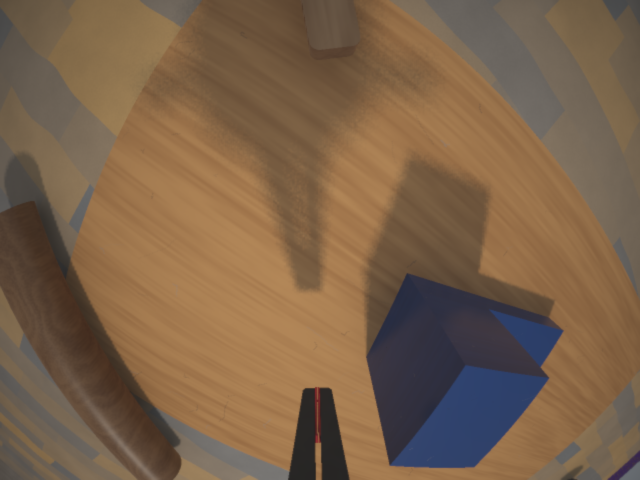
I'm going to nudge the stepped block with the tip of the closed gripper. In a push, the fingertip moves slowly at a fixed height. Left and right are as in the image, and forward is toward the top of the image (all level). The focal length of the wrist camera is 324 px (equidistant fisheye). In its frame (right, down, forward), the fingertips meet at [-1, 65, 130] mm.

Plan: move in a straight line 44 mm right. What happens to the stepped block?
It slides along with almost no turn.
